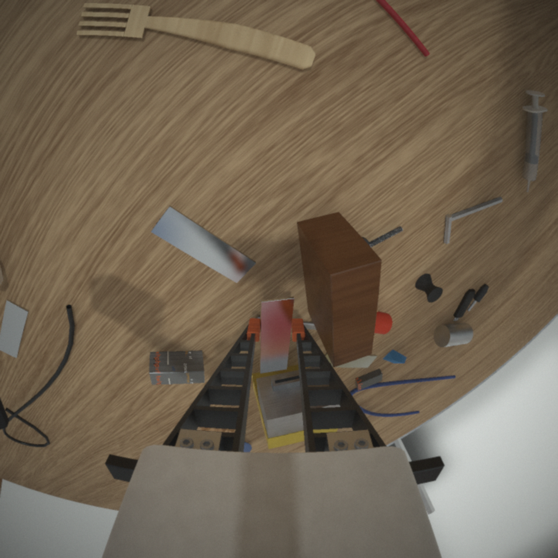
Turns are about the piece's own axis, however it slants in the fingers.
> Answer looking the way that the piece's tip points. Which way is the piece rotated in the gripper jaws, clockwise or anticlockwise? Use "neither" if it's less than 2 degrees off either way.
anticlockwise
